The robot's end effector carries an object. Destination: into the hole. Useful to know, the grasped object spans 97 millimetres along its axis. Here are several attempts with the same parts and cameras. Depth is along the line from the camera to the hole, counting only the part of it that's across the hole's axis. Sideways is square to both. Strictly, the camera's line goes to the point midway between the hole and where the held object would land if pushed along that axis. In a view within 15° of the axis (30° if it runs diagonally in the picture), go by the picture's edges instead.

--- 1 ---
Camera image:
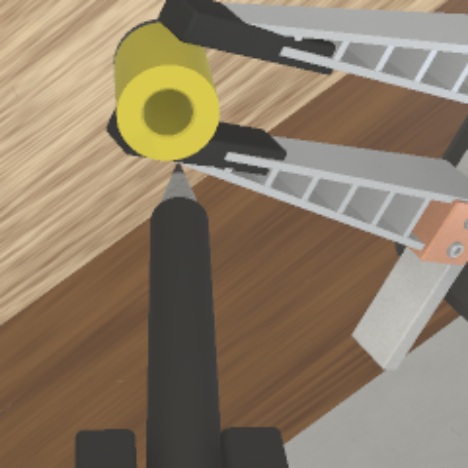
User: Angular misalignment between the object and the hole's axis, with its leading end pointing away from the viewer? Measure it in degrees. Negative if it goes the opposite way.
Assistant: -4.0
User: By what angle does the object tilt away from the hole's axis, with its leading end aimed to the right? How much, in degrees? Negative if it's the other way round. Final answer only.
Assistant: 4.0
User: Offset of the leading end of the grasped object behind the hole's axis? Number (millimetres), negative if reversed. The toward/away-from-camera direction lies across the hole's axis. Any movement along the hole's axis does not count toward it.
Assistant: -2

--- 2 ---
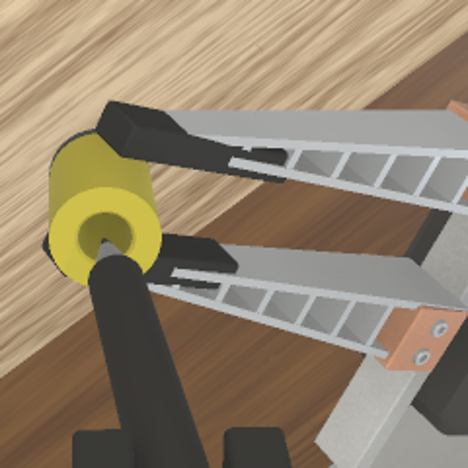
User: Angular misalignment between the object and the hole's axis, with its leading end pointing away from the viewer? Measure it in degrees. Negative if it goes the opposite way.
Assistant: 4.3
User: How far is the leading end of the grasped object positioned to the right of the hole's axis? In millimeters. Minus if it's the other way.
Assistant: 0
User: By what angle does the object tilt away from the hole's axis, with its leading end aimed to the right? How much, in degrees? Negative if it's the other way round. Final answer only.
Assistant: -4.0
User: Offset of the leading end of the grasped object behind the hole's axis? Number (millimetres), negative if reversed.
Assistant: 0

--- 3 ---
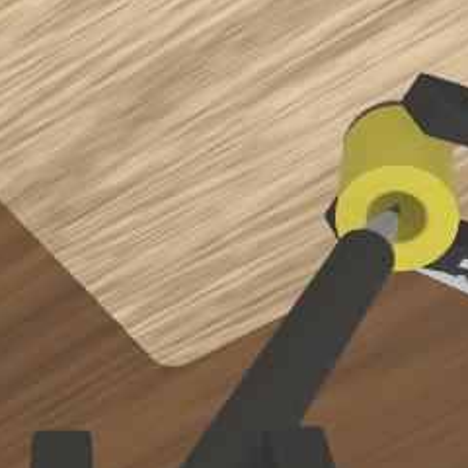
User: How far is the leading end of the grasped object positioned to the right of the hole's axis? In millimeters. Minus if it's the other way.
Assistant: 0
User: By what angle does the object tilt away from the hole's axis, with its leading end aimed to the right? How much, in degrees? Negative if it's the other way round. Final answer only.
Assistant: 15.1
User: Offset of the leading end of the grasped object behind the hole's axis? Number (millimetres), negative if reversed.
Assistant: -2

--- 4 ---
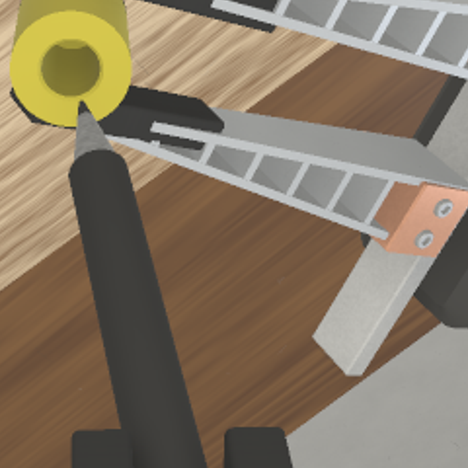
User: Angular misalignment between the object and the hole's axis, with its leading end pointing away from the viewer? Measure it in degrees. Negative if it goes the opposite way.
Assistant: -15.5
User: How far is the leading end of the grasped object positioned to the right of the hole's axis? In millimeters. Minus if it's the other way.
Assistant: 2
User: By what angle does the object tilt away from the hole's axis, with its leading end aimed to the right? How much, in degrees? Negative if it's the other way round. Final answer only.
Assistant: -8.6
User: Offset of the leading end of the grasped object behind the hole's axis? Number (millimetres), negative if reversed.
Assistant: 5

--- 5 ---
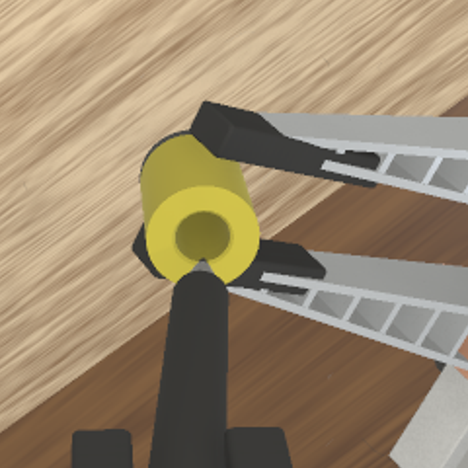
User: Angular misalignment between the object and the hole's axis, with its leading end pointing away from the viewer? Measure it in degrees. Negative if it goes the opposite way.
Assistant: 7.8
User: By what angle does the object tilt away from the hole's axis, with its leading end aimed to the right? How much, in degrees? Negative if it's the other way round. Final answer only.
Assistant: 5.1
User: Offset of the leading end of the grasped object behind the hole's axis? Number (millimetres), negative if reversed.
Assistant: 4

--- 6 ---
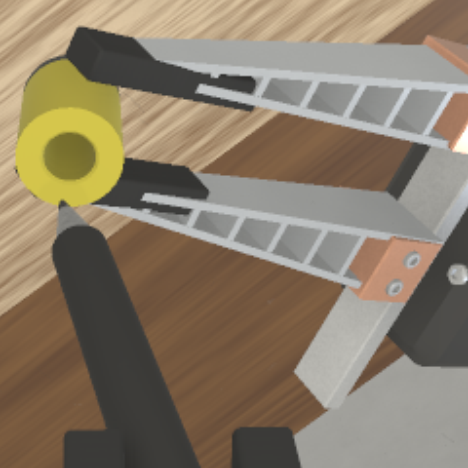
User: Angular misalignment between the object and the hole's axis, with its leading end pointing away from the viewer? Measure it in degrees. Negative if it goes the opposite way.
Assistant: 0.8
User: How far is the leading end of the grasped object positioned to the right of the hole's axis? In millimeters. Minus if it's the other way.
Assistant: -1
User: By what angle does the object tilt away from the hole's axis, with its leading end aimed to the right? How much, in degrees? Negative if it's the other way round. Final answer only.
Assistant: -10.1
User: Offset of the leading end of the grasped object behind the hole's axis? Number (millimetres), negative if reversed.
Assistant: 2

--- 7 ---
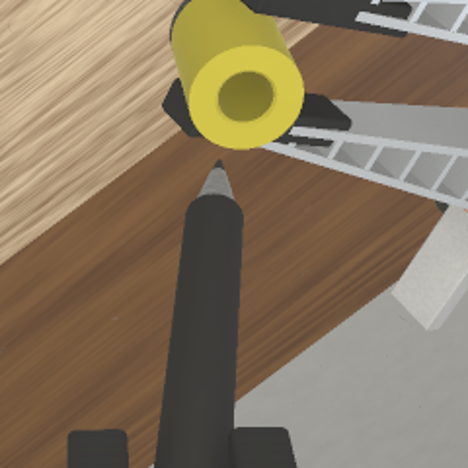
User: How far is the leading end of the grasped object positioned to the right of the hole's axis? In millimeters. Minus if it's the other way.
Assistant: -7
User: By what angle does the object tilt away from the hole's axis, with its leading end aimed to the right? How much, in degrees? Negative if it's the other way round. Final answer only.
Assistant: 10.4
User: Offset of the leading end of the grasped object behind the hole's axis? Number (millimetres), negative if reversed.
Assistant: 5
